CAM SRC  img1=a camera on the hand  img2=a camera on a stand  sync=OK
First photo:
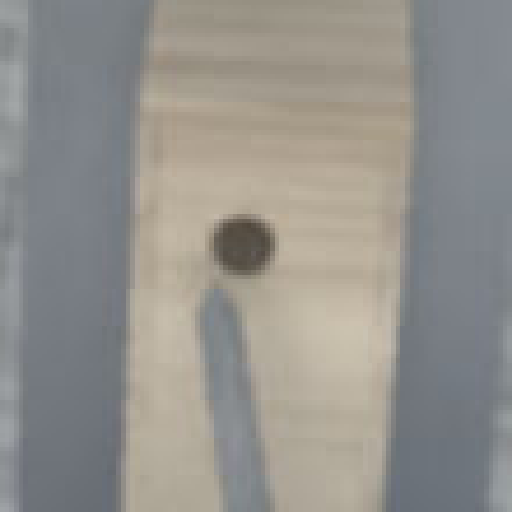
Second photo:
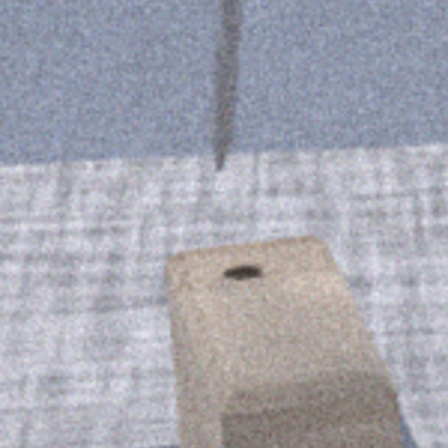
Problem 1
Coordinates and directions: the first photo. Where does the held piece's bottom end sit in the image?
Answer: (213, 284)
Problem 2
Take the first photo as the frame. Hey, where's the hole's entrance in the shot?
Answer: (242, 247)
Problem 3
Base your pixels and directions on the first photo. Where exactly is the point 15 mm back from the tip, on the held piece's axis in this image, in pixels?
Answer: (230, 394)
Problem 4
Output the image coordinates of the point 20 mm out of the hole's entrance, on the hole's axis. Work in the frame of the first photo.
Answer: (234, 357)
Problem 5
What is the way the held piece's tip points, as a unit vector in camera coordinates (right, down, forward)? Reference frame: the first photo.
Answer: [-0.10, -0.56, 0.82]
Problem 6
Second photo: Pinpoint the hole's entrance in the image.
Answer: (243, 271)
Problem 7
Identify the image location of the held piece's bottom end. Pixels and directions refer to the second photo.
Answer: (218, 172)
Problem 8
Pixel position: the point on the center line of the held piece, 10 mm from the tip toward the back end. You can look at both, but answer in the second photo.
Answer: (224, 93)
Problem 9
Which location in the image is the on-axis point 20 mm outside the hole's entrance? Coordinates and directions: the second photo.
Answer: (232, 109)
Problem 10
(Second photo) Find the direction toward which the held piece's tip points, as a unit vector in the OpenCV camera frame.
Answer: [-0.11, 0.88, 0.46]
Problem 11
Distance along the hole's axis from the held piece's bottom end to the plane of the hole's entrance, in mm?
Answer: 11.9 mm
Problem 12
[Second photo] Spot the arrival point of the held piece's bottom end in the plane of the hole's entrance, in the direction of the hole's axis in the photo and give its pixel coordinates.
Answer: (225, 267)
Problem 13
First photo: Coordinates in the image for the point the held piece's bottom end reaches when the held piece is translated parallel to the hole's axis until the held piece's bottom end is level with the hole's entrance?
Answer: (219, 222)
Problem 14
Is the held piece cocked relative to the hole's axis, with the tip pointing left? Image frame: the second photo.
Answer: yes
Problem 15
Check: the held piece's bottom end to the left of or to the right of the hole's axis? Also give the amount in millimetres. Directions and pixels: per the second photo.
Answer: 2.0 mm left
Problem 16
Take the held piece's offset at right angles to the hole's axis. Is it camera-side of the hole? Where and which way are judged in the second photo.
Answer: No.
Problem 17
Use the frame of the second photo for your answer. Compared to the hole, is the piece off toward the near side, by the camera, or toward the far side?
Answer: Toward the far side, 1.5 mm.
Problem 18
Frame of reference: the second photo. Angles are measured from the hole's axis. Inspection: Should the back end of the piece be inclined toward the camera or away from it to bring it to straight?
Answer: The back end should be inclined 5.0° away from the camera.
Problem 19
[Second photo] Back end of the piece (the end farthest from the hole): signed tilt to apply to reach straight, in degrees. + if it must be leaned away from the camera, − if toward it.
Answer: 5.0°
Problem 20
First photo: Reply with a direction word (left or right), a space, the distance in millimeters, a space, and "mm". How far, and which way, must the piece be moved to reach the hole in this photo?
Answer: right 1.8 mm
